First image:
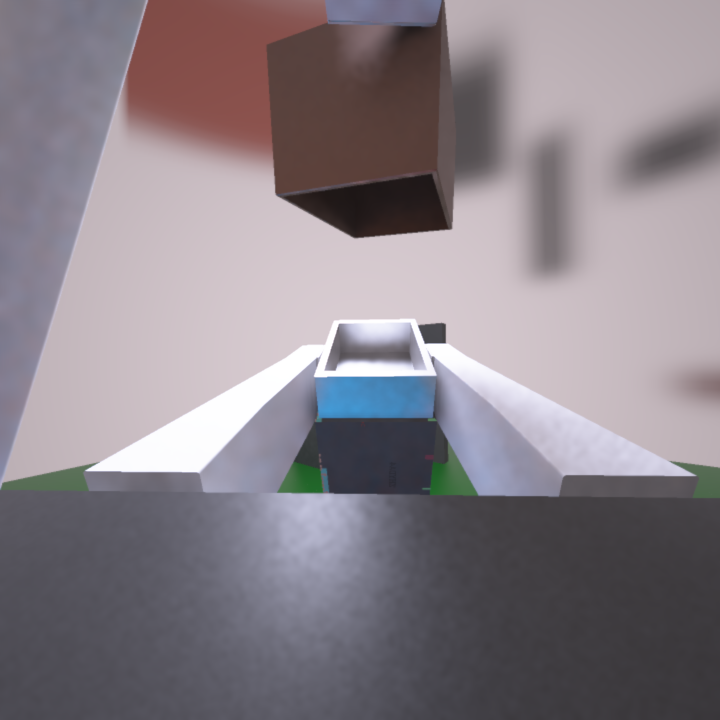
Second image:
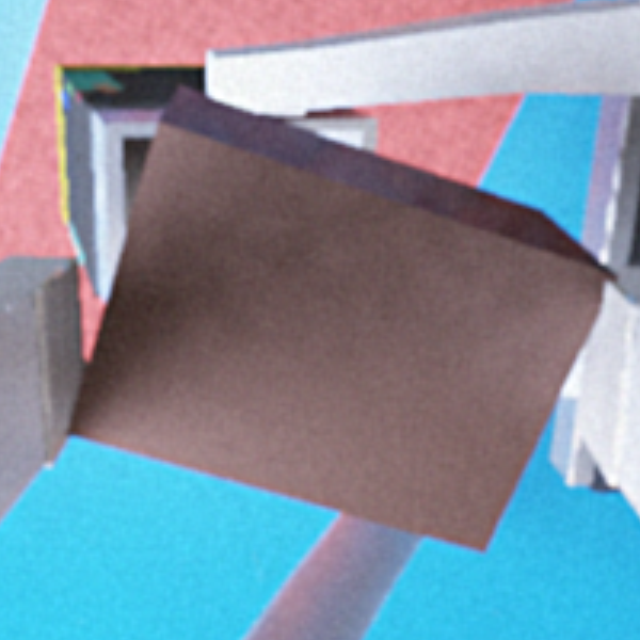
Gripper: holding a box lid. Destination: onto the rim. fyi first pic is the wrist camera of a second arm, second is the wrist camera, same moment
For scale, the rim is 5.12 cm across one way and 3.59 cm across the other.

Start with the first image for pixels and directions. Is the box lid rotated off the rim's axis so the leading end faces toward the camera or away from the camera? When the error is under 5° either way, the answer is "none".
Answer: Toward
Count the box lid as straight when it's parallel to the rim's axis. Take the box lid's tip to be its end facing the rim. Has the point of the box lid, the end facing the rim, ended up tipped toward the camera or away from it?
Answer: Toward the camera
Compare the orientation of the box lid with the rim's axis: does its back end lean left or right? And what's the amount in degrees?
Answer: 0°
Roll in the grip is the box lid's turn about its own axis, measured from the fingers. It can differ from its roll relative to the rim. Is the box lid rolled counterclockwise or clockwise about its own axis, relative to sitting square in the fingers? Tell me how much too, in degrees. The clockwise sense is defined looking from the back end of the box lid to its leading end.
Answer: 19° clockwise
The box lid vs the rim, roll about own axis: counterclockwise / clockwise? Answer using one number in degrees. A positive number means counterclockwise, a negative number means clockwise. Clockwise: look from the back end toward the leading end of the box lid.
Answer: -17
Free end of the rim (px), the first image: (374, 342)
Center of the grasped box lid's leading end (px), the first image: (381, 216)
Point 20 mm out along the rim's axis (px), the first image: (374, 288)
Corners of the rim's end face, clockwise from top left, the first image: (334, 320), (414, 319), (436, 375), (314, 376)
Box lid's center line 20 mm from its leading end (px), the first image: (381, 144)
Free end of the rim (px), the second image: (245, 218)
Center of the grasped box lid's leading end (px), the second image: (319, 273)
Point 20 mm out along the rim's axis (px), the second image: (275, 248)
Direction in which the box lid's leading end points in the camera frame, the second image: [-0.03, -0.35, 0.94]
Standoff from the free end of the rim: 42.1 mm
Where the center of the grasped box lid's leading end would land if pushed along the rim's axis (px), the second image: (245, 204)
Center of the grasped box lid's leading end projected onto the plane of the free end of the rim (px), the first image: (381, 342)
